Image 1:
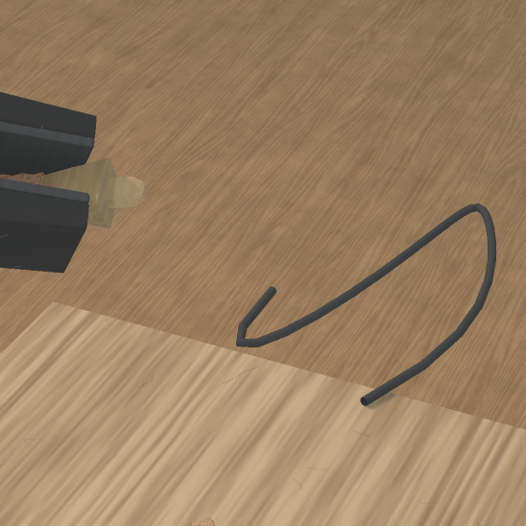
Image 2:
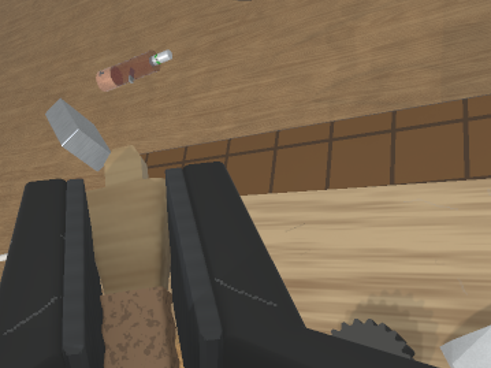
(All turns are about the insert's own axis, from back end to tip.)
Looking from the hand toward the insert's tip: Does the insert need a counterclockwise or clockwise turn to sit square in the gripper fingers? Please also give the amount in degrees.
Clockwise, 16 deg
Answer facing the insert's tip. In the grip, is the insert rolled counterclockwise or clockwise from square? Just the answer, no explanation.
Clockwise
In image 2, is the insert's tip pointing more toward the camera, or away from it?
Away
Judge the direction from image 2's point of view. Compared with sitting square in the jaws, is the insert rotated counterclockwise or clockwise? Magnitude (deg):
Counterclockwise, 16 deg
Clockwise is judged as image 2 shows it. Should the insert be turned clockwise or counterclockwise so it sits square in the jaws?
Clockwise
